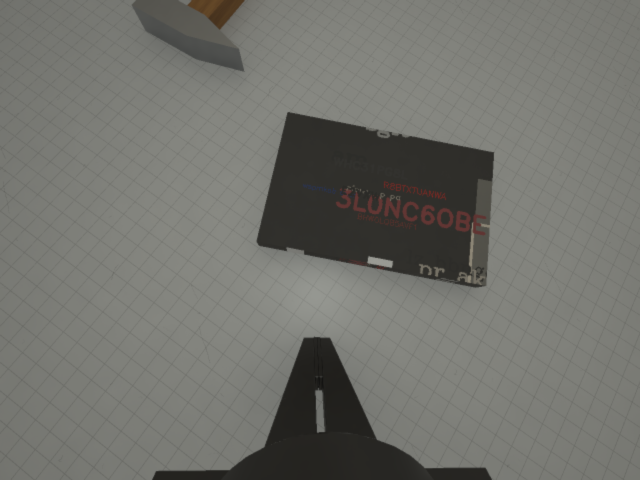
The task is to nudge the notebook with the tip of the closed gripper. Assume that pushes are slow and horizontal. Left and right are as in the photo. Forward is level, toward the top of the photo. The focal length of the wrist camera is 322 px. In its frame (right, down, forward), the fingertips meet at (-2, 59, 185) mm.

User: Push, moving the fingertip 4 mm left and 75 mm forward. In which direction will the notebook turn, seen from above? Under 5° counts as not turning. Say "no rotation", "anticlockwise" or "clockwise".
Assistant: clockwise

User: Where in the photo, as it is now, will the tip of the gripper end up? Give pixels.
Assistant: (310, 217)

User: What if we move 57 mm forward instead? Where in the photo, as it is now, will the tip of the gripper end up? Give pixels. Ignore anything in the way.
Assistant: (316, 246)

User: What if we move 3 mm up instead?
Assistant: (316, 343)
